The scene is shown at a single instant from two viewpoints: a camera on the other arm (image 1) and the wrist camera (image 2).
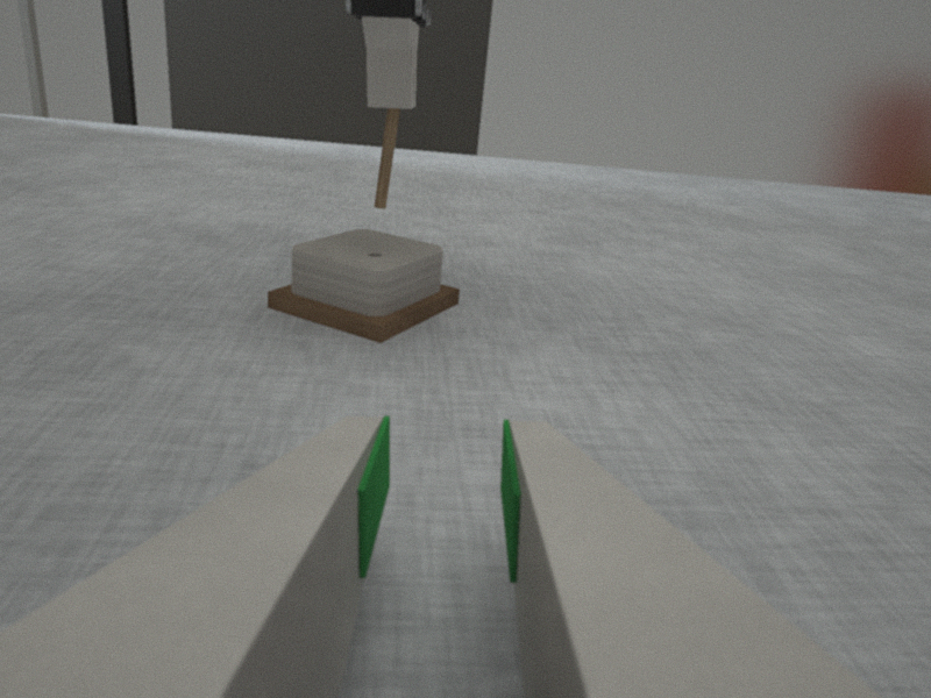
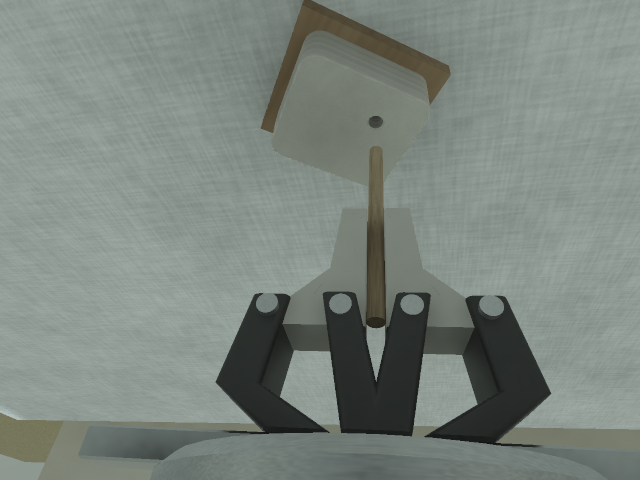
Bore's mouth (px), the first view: (374, 254)
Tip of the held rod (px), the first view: (379, 207)
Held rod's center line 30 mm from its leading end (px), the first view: (392, 118)
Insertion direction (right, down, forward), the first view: [-0.09, 0.92, 0.38]
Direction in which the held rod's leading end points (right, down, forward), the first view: [-0.18, 0.91, 0.38]
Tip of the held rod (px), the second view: (375, 151)
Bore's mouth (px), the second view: (375, 122)
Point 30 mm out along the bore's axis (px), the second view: (375, 182)
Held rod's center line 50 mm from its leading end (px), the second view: (375, 273)
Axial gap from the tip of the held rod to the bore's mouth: 17 mm
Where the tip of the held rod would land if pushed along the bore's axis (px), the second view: (375, 119)
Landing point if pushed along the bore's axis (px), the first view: (377, 254)
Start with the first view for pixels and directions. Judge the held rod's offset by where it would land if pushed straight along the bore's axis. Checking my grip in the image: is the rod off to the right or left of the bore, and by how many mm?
Right, 1 mm
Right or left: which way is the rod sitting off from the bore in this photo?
right
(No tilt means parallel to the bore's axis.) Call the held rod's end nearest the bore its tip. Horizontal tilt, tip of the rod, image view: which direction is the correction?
Right
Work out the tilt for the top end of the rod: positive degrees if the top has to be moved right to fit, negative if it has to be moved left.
-5°
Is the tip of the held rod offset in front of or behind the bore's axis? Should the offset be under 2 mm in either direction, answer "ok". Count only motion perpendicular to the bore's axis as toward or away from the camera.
ok
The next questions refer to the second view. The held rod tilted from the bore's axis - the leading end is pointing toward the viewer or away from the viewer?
Away
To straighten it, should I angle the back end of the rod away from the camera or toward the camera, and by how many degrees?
Away from the camera, 5 degrees
